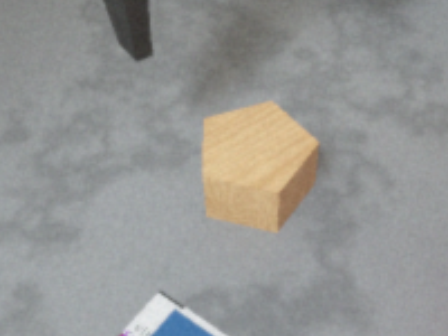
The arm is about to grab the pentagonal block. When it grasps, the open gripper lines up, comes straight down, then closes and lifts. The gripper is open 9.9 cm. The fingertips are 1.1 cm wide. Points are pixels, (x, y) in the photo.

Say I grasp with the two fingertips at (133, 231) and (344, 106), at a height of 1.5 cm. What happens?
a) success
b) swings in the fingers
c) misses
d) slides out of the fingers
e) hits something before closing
a
